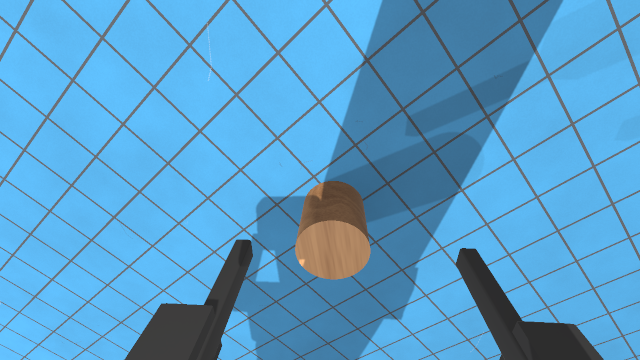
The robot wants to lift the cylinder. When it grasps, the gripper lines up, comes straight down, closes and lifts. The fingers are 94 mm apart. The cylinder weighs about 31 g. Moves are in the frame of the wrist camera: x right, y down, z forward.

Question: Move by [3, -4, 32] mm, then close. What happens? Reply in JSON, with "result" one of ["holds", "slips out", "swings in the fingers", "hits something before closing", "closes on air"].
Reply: {"result": "holds"}

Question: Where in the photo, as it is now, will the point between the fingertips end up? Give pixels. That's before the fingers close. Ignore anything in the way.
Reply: [352, 231]

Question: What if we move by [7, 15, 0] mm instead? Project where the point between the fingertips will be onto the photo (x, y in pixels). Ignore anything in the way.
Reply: [368, 284]

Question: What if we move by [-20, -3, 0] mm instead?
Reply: [308, 246]

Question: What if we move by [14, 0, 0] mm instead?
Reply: [384, 252]

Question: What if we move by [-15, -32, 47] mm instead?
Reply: [320, 182]
